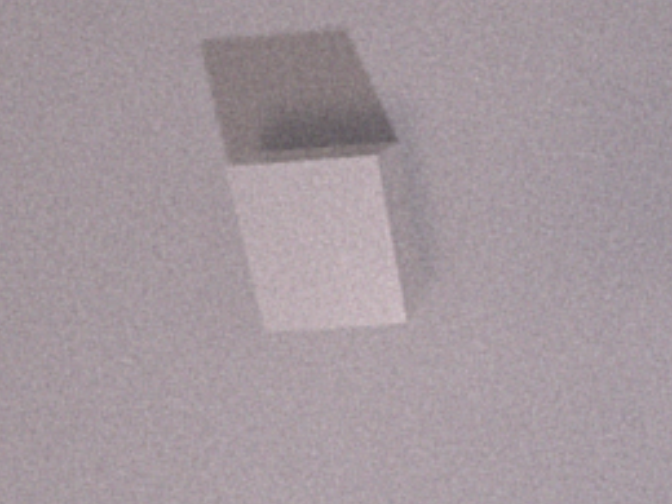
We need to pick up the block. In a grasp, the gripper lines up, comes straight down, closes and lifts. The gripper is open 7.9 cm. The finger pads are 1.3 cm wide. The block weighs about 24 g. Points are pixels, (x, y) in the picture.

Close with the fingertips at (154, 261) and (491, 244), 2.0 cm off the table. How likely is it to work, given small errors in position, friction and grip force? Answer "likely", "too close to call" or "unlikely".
too close to call
